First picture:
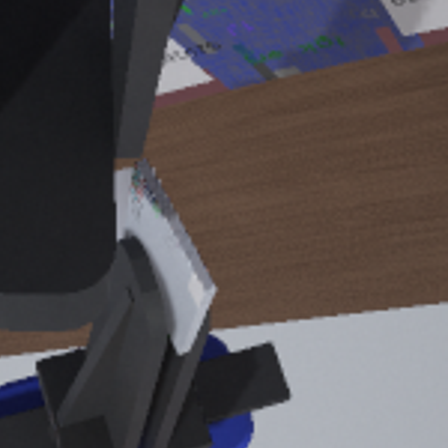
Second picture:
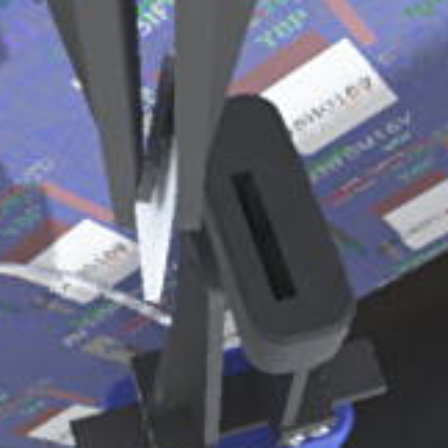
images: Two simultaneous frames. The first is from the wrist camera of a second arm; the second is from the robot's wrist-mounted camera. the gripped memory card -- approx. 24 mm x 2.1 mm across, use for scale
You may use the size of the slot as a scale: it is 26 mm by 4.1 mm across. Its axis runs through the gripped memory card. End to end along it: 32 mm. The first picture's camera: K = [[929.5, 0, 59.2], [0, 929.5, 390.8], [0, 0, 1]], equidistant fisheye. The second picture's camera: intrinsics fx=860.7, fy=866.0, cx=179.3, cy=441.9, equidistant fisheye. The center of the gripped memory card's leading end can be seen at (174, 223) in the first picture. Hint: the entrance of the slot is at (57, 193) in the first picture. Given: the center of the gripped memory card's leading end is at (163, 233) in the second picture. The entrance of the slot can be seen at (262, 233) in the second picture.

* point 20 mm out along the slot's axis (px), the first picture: (57, 247)
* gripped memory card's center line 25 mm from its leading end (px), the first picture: (159, 282)
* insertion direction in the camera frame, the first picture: [0.00, -0.23, -0.97]
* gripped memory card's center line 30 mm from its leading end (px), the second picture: (158, 132)
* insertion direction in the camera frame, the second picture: [0.01, 0.24, 0.97]
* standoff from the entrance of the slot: 0.96 cm
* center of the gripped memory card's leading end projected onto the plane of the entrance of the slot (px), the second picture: (164, 259)
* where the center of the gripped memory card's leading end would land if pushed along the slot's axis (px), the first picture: (182, 196)
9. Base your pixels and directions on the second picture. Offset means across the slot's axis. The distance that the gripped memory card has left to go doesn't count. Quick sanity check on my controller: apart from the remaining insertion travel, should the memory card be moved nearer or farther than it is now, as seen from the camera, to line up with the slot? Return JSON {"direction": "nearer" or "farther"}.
{"direction": "farther"}
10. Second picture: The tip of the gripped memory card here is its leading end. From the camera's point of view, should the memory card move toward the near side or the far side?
Toward the far side.
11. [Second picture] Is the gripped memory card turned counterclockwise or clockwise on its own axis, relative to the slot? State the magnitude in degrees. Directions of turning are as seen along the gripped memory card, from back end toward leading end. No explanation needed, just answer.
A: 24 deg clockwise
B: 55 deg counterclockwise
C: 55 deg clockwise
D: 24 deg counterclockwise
A
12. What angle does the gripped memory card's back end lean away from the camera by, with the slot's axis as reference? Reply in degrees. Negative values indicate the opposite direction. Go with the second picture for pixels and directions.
-1
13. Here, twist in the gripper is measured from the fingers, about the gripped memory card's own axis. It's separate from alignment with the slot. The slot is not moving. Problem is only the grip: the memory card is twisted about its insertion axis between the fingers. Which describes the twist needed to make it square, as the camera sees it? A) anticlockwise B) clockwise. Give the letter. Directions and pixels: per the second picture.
A
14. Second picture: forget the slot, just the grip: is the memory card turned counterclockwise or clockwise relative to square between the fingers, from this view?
clockwise
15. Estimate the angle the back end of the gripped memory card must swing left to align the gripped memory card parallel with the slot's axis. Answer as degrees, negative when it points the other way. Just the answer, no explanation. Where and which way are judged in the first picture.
0
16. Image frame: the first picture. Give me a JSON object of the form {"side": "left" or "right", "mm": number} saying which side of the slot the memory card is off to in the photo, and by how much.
{"side": "right", "mm": 17.7}
